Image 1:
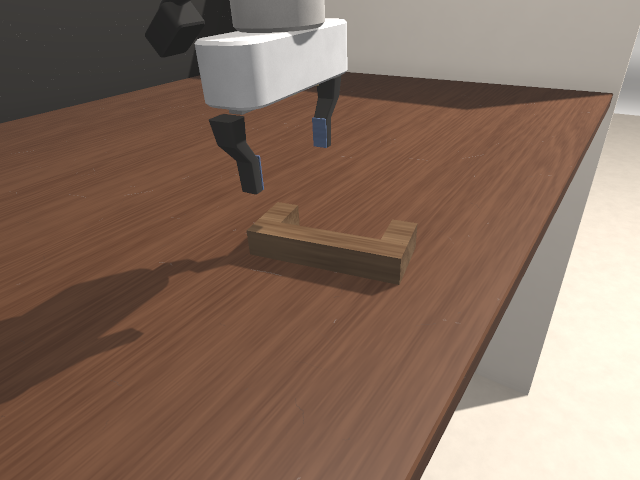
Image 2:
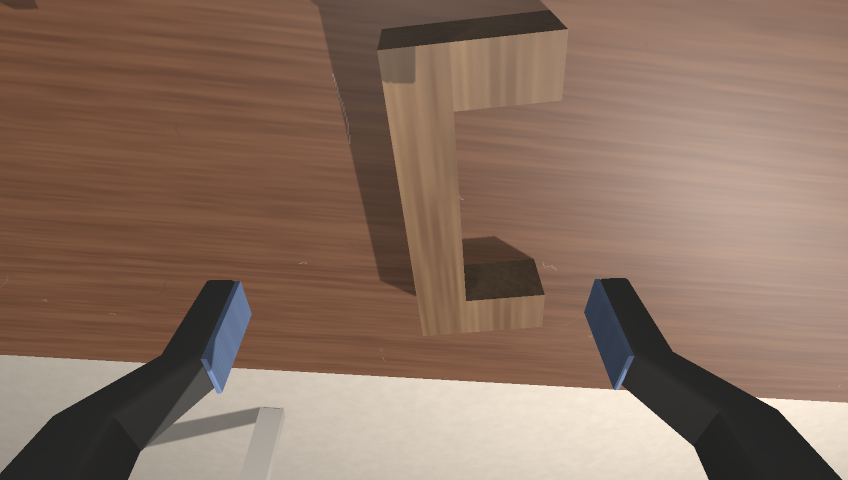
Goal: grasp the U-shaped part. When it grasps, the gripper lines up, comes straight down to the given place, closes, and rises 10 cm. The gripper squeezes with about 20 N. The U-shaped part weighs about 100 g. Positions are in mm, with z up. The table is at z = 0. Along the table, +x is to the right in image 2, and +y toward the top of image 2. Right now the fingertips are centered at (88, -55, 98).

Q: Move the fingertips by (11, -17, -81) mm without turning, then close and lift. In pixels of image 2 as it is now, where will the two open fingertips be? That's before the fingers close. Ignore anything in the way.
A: (330, 194) and (552, 193)

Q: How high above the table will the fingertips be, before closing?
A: 17 mm

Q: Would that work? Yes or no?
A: Yes

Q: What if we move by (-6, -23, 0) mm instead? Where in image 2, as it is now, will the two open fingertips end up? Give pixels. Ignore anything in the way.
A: (245, 347) and (554, 344)

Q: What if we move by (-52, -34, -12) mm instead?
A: (136, 341) and (417, 339)

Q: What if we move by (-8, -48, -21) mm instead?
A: (269, 345) and (525, 343)

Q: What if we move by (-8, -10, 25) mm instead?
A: (197, 390) and (576, 387)
